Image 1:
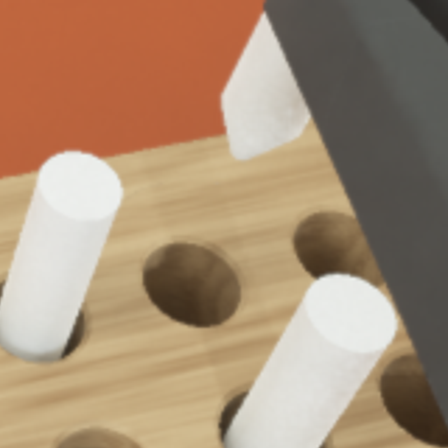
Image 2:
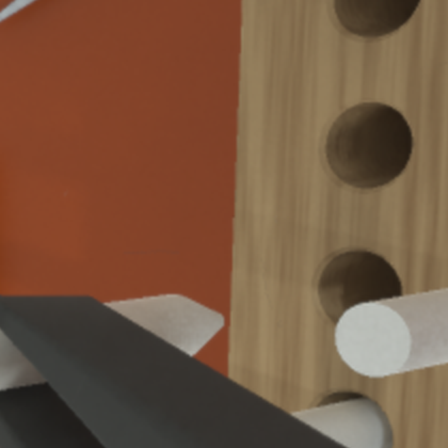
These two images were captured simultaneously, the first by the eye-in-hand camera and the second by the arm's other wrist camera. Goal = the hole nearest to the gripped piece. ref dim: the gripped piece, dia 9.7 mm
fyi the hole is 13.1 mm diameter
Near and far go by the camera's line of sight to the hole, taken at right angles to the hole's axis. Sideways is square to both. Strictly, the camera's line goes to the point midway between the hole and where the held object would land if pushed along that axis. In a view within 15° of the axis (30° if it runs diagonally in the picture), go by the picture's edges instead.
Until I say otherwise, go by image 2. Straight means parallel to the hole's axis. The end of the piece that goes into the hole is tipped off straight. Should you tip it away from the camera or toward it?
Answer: toward

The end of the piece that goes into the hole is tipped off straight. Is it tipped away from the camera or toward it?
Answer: away

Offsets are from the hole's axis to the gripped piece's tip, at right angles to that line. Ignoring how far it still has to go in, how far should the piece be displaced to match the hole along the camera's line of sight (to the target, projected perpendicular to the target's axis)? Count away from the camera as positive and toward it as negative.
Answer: -1.2 mm

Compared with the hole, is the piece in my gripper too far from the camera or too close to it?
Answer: It's too far from the camera.
